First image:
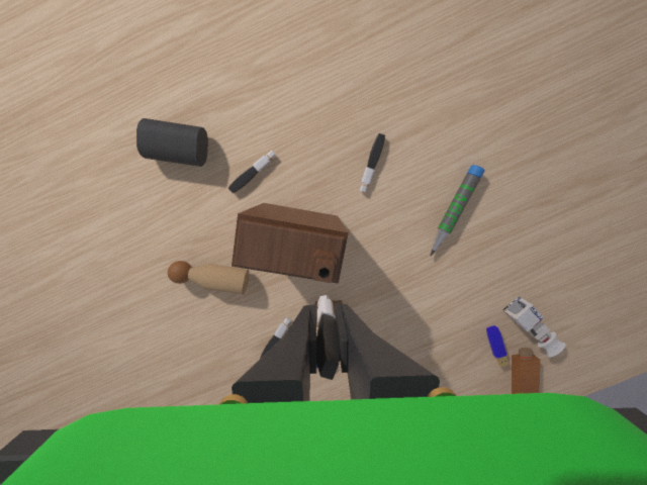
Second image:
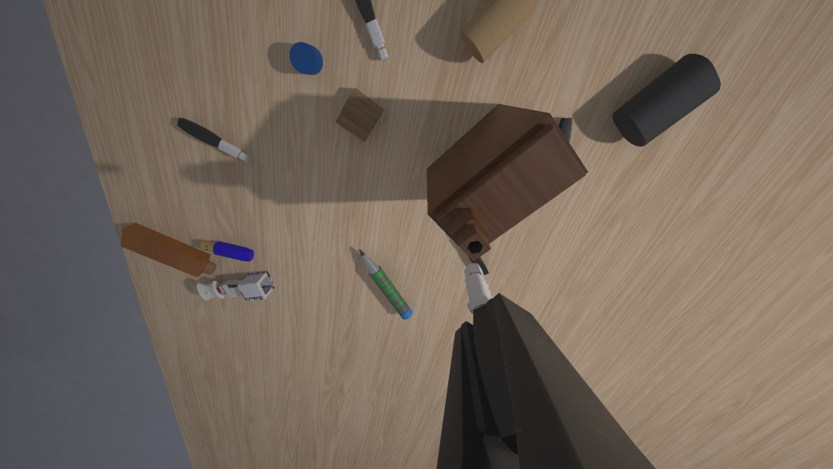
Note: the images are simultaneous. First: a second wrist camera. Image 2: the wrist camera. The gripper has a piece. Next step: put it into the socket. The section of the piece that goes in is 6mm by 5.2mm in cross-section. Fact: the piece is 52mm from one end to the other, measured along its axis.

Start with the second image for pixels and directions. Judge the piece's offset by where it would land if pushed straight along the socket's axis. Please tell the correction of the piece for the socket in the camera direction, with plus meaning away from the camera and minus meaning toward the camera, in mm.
+6 mm
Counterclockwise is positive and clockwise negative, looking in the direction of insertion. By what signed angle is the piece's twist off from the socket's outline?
-9°
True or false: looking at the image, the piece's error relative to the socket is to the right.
False
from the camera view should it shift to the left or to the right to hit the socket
to the right
